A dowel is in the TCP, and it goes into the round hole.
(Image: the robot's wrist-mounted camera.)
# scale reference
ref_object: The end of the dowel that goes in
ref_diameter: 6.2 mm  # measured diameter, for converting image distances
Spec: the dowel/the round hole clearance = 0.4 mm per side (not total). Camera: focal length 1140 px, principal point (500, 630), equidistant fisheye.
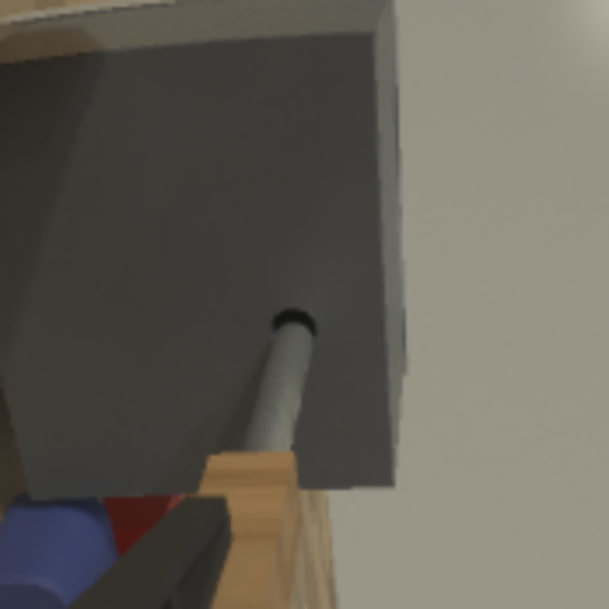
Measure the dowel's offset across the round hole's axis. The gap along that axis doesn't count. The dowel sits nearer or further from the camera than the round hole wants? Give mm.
Further, 1 mm.
